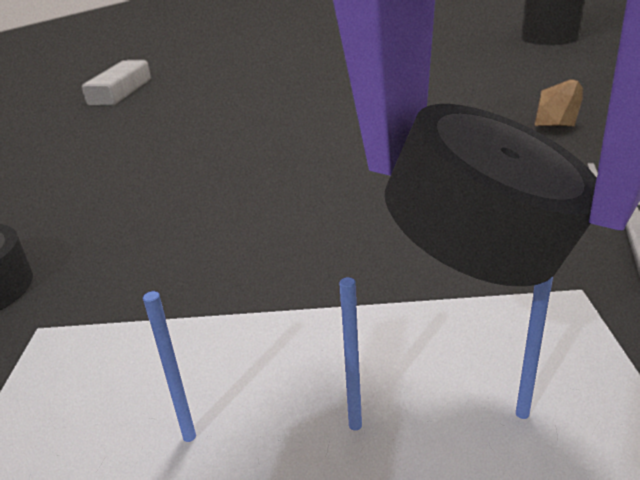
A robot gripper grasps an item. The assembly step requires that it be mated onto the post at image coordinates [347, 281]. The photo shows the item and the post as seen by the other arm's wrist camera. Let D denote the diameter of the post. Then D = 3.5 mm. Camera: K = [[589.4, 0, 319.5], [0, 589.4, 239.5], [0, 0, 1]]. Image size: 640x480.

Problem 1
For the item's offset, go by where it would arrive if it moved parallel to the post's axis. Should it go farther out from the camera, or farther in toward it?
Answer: Farther in toward the camera, 9 mm.

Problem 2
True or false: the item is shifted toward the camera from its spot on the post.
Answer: False

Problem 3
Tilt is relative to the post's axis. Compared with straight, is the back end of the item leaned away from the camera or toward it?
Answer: Toward the camera

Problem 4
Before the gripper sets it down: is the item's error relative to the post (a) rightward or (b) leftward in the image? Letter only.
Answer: a

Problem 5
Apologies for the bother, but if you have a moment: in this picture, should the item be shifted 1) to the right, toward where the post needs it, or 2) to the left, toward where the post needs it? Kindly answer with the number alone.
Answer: 2

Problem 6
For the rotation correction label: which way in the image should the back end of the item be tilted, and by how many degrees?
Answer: Left, 21°
